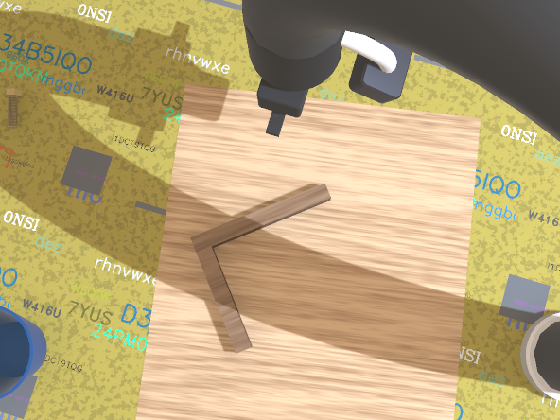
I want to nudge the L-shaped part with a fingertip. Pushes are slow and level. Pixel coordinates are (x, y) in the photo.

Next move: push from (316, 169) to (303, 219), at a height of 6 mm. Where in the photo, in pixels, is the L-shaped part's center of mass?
(245, 252)

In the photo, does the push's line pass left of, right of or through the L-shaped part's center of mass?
Right of it

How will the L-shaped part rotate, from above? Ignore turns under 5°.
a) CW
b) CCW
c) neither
a
